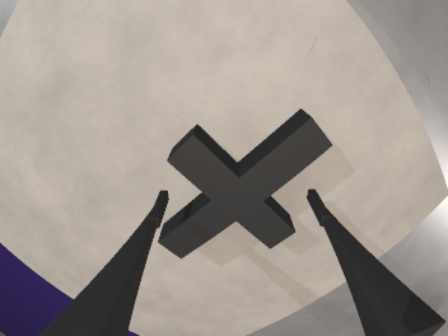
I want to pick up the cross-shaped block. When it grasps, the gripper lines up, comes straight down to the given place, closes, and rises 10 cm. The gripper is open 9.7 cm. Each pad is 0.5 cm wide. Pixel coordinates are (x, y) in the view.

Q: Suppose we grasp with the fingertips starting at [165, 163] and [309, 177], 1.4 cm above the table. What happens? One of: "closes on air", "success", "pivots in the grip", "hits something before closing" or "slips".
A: success
